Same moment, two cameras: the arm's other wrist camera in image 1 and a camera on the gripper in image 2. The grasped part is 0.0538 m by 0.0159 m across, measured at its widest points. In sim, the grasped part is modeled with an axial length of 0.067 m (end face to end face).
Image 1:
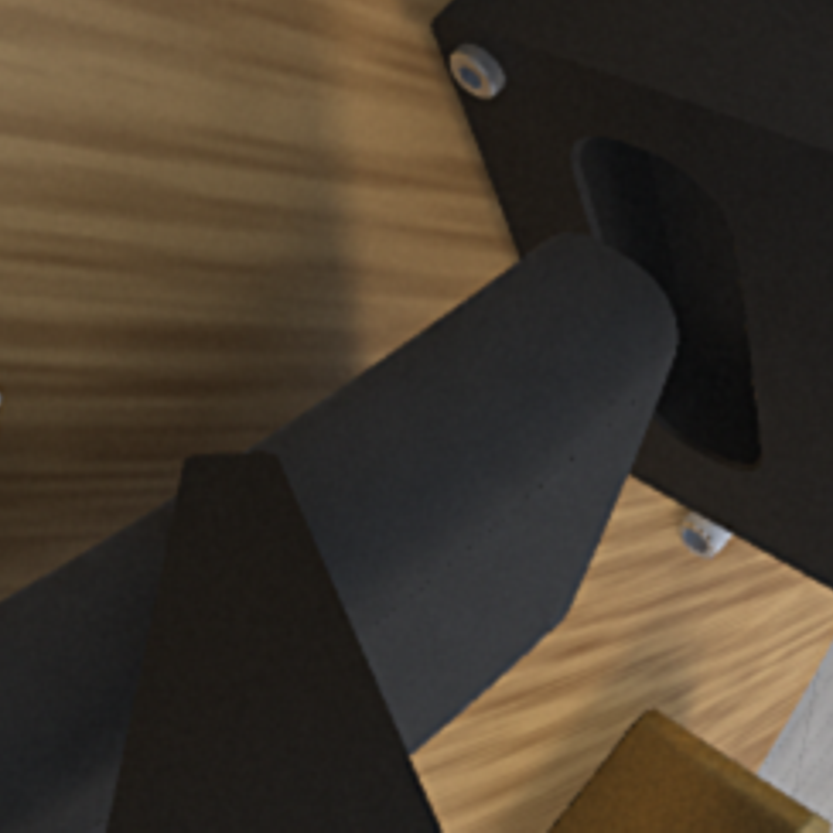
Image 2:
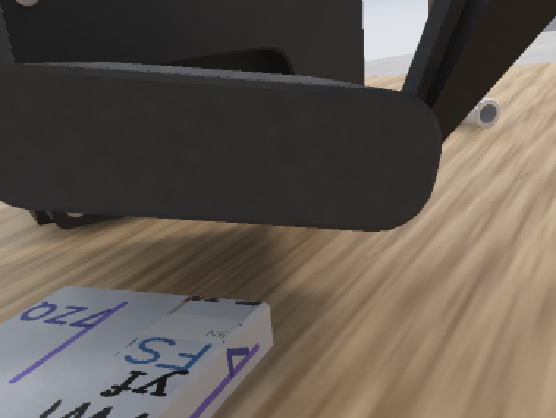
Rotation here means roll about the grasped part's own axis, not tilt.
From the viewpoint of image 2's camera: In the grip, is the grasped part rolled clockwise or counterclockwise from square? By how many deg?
0°
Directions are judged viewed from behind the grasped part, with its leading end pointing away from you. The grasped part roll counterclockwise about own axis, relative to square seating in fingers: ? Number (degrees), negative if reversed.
0
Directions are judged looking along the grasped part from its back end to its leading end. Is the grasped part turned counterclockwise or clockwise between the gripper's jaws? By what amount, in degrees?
0°
